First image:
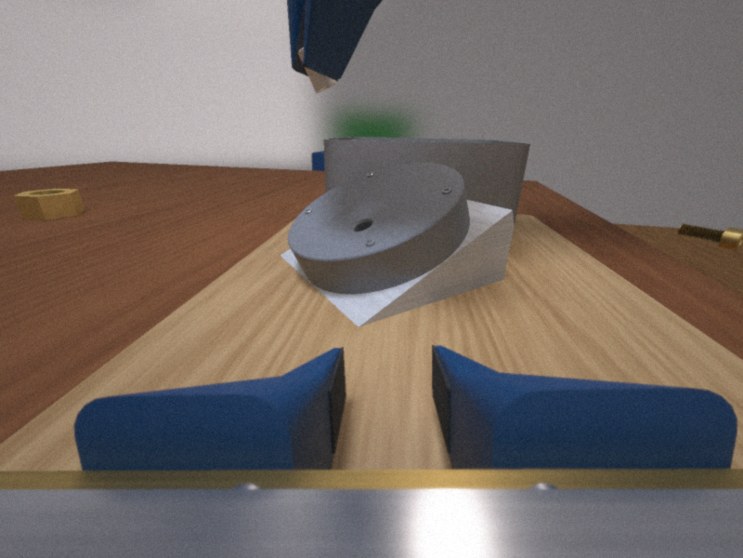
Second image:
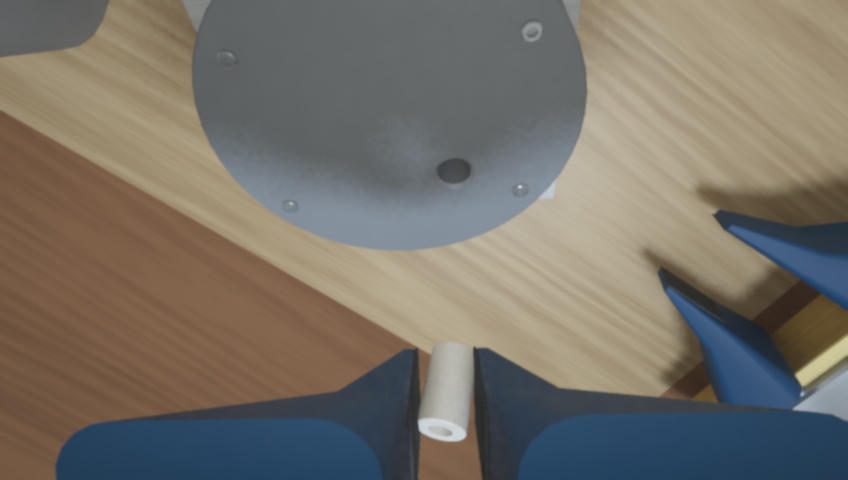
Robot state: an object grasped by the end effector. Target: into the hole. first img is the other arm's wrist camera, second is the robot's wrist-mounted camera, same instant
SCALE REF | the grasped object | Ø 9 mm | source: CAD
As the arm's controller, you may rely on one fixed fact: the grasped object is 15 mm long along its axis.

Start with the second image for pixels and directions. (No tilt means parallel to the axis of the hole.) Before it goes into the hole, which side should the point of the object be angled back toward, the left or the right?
It should be angled back toward the left.

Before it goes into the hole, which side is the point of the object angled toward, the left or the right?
It's angled toward the right.

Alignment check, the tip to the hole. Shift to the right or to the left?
Right

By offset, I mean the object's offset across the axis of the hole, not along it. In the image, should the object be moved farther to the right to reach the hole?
Yes

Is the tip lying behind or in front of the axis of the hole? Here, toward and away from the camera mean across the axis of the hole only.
In front

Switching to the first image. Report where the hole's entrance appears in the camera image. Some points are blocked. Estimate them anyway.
(362, 225)

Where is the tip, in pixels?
(325, 88)

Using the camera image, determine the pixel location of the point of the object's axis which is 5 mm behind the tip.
(320, 75)

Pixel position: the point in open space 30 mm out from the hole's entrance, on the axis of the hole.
(339, 168)

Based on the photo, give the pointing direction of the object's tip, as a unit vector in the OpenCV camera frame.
[0.41, 0.83, 0.38]

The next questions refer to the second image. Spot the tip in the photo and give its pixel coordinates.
(455, 354)

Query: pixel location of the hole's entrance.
(454, 174)

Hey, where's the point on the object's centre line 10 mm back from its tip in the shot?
(445, 403)

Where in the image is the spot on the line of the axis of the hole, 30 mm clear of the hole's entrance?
(459, 255)

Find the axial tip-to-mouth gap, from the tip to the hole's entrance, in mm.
60.9

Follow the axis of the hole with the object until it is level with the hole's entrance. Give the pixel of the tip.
(446, 152)

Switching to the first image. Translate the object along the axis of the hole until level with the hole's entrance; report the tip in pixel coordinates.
(372, 216)
